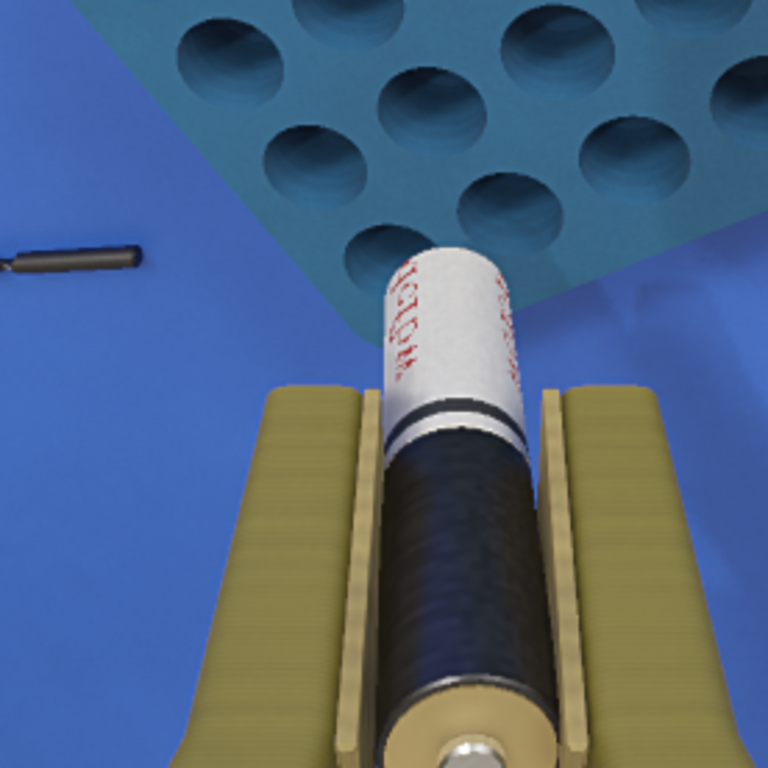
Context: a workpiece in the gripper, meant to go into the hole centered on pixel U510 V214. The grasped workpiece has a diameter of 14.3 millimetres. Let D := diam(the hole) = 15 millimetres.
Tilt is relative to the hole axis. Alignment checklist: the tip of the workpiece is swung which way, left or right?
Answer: left
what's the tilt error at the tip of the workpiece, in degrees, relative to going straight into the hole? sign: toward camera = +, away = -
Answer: -9°
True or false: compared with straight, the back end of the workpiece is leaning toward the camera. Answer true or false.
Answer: true
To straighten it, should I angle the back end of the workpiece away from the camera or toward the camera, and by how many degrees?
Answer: Away from the camera, 9 degrees
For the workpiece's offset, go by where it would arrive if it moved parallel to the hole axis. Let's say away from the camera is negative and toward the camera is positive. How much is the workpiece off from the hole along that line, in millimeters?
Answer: +9.5 mm
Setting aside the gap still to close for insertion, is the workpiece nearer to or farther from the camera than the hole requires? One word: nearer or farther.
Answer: nearer
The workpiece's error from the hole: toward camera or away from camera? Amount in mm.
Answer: Toward camera, 9.5 mm.
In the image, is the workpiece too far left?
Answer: Yes
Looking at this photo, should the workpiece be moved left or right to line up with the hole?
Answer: It should be moved right.
